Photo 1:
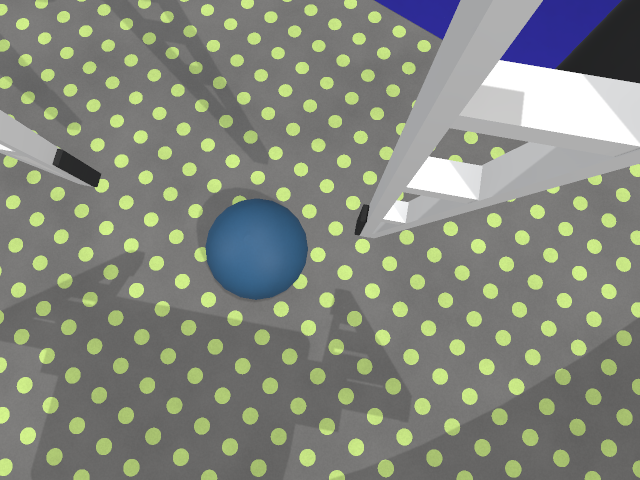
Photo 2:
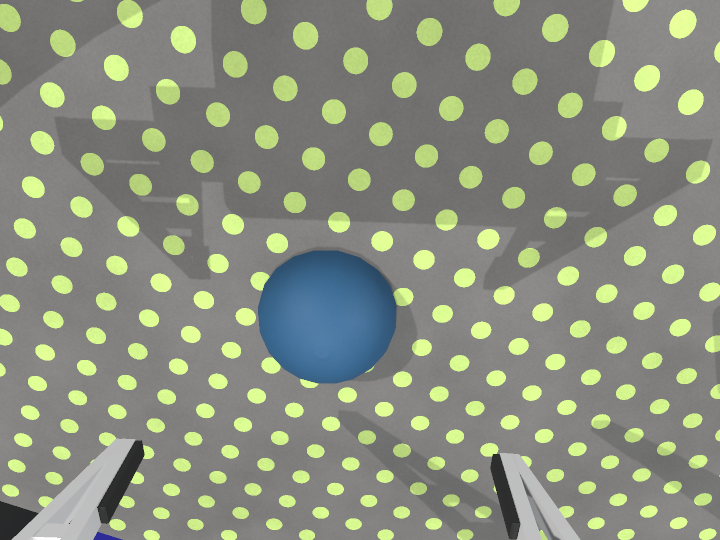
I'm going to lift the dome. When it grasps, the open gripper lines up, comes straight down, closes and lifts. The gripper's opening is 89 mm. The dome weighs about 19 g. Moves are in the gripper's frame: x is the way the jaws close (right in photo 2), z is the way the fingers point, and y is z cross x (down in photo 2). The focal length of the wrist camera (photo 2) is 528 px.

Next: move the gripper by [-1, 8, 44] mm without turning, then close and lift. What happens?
It slips out as the fingers close.
